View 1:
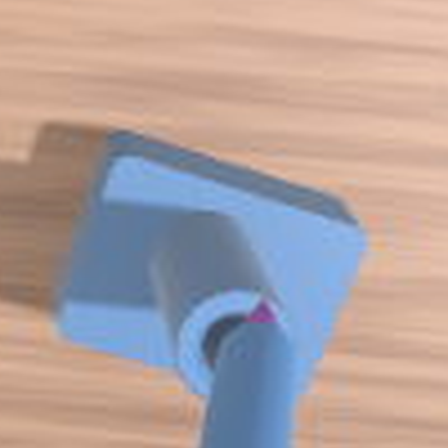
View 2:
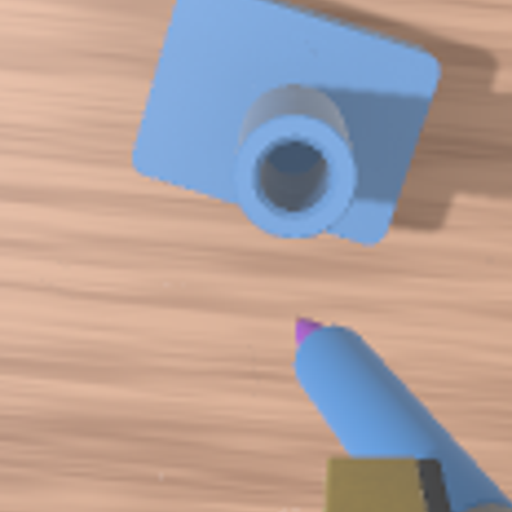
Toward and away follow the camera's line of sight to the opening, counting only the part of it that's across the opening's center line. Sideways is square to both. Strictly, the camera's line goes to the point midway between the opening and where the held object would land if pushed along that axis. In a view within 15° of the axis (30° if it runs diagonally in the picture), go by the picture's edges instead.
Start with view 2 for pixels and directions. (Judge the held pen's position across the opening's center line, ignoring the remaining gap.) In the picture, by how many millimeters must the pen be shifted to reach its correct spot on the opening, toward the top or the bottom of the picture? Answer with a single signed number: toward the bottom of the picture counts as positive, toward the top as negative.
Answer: -17.7 mm

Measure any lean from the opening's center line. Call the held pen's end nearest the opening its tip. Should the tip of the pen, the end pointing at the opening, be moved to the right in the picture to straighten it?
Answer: Yes

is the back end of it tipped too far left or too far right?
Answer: right

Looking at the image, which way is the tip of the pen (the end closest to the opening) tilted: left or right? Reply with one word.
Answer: left
